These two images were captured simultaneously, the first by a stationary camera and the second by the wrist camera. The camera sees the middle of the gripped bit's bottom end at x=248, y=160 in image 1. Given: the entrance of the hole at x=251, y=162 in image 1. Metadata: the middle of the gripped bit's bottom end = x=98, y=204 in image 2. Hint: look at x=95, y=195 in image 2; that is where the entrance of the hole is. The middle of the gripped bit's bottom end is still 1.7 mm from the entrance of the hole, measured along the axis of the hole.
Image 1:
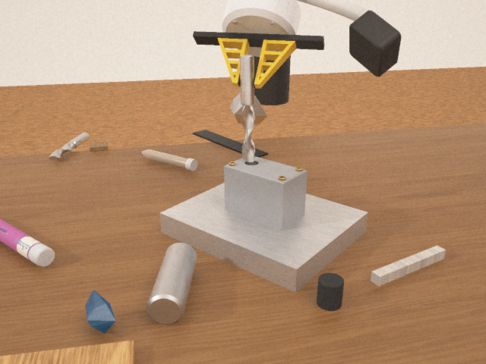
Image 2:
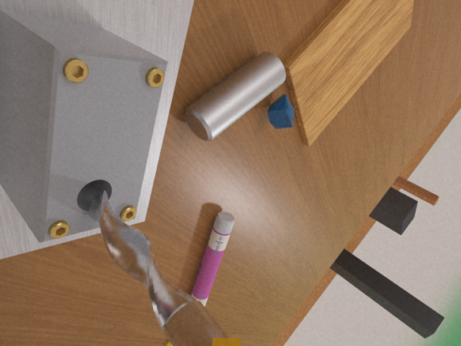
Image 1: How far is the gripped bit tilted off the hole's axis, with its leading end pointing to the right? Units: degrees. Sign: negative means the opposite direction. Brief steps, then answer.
Leading end at x=248, y=160
50 mm back along its center line: x=247, y=108
If it were straight, that would be at x=248, y=109
The difference has a component of 1.3 px to the left
At about 1.1 px/mm, that's 1.3 / 1.1 = 1.2 mm
Its back end leans asin(1.2 / 50) = 1° that way, so its leading end points to the right
=> 1
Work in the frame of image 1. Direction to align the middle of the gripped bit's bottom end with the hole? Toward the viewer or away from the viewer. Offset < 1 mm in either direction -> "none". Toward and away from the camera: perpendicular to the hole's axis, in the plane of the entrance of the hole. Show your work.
Image 1: leading end at x=248, y=160, hole at x=251, y=162
Image 2: leading end at x=98, y=204, hole at x=95, y=195
Let g be the gap along the axis, d the offset away from image 1's camera, and s the offset to the right in image 1
s ≈ -2.9 mm
In image 1 it looks 2.1 mm out along the axis: 0.93 g + 0.36 d = 2.1
In image 2 it looks -1.4 mm across the axis (right is positive): -1.0 d + 0.03 s = -1.4
Solving: g = 1.7 mm, d = 1.3 mm
=> Toward
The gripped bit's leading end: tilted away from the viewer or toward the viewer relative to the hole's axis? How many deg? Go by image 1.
4 deg toward
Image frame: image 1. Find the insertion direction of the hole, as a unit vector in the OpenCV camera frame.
[0.00, 0.92, 0.39]
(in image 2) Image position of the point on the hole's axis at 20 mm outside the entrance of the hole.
x=123, y=226
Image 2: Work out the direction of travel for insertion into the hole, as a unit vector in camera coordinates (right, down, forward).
[-0.69, -0.48, 0.55]
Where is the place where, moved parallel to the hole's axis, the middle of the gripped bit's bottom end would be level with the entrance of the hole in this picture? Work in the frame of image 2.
x=95, y=202
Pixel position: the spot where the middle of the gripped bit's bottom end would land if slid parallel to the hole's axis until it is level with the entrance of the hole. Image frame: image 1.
x=248, y=162
